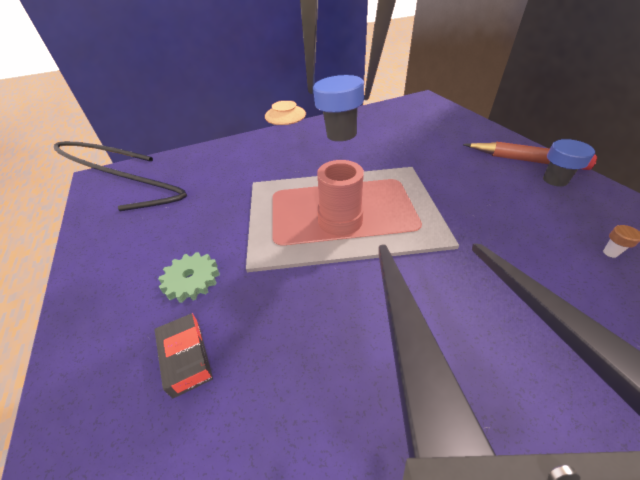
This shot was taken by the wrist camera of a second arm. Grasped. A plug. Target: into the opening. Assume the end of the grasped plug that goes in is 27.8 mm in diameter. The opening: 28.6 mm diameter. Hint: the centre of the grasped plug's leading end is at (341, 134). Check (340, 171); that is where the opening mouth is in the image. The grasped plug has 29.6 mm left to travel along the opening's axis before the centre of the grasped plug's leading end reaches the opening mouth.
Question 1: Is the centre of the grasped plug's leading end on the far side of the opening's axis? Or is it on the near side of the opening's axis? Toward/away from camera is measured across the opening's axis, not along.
far side
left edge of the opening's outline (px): (324, 171)
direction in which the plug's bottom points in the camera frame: [0.12, 0.73, 0.68]
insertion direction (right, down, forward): [0.05, 0.71, 0.70]
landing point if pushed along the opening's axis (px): (341, 165)
